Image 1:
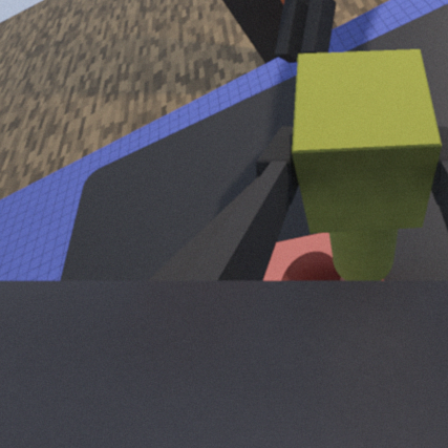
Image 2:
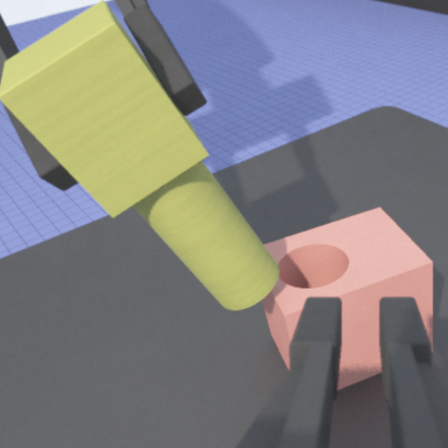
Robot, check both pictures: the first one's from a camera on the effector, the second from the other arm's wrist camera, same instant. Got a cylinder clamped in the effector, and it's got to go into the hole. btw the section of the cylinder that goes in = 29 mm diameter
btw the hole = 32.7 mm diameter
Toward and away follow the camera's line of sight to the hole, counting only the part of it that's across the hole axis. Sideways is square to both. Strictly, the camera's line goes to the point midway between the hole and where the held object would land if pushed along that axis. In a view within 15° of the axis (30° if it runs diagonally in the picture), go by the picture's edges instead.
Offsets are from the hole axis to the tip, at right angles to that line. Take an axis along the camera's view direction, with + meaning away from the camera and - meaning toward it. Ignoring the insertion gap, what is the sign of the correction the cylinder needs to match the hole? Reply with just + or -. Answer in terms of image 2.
+
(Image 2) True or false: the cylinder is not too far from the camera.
True
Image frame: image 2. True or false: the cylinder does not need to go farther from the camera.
False
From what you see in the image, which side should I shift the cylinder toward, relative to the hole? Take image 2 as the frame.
The right
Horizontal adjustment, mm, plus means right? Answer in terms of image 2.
29 mm
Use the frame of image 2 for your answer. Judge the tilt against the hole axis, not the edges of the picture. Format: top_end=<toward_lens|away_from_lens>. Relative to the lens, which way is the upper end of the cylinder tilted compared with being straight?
top_end=toward_lens
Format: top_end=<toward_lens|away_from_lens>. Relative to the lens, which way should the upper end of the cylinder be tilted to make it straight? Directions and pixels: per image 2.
top_end=away_from_lens
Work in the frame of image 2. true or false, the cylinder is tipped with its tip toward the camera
false
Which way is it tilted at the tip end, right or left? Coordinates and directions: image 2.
right
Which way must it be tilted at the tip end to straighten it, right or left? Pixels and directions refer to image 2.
left
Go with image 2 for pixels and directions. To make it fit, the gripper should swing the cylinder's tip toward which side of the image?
Left
